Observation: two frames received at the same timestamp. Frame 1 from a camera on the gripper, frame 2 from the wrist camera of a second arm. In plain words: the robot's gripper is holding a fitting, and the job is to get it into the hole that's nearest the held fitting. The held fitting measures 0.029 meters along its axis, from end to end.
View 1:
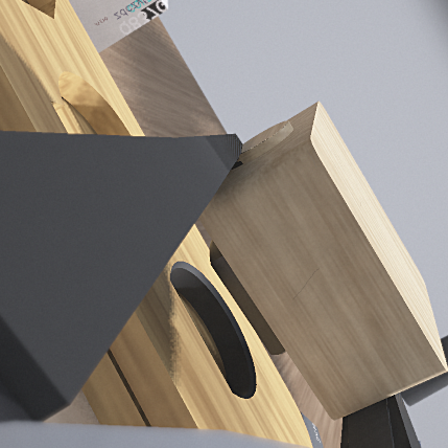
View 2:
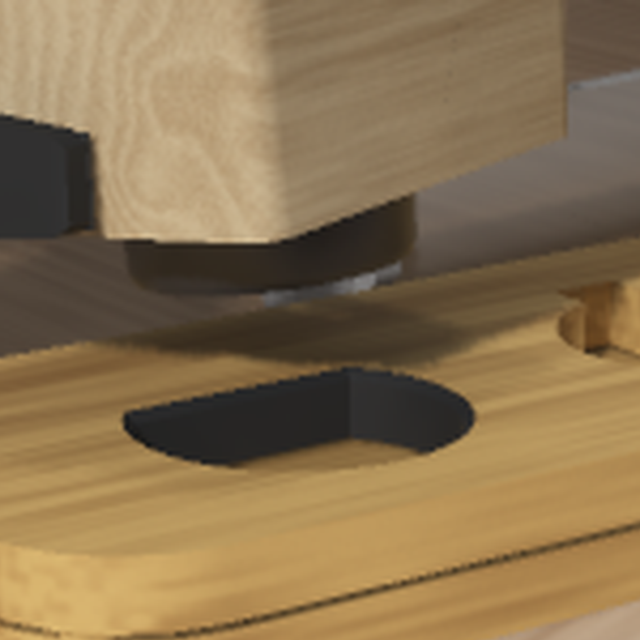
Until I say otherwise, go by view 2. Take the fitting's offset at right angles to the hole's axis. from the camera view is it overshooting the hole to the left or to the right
to the left

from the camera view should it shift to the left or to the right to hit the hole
to the right

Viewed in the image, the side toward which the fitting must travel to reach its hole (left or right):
Right

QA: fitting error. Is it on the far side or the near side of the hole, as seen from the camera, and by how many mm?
Far side, 8.4 mm

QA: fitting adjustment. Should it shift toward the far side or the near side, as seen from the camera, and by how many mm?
Near side, 8.4 mm

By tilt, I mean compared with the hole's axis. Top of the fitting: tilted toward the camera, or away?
Away

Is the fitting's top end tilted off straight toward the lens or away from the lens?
Away from the lens, 3 degrees.

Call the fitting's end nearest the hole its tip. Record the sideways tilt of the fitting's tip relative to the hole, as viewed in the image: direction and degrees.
Right, 5°
